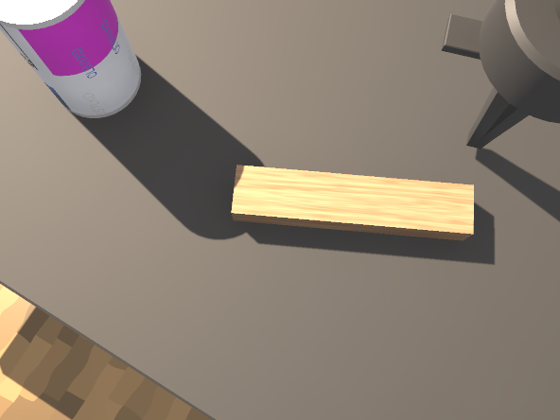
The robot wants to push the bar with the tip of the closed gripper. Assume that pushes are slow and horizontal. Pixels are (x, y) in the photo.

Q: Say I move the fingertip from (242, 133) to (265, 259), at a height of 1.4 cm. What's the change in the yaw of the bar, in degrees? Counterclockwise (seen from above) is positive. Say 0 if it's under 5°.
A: 38
